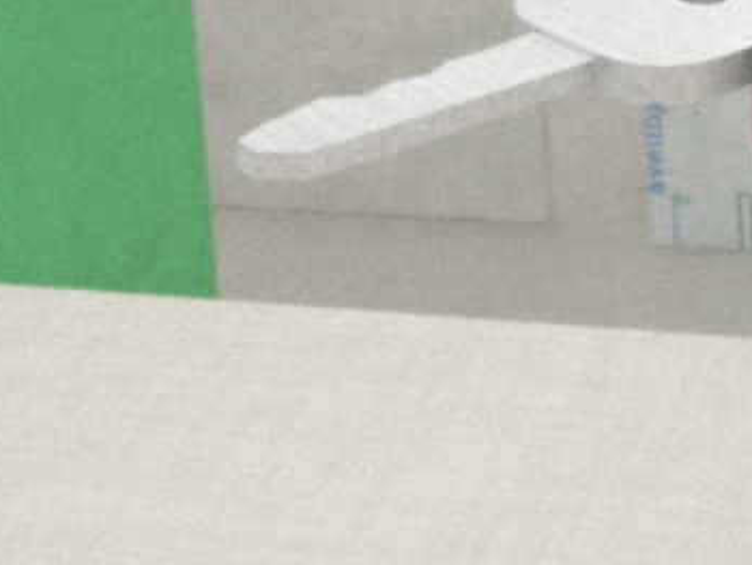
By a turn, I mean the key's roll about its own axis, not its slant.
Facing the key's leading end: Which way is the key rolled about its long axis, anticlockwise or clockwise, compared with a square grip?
Anticlockwise
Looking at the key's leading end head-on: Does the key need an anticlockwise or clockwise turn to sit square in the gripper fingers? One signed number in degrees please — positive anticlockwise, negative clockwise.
-6
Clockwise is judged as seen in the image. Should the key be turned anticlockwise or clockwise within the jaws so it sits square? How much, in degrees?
Clockwise, 6°
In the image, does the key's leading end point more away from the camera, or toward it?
Toward
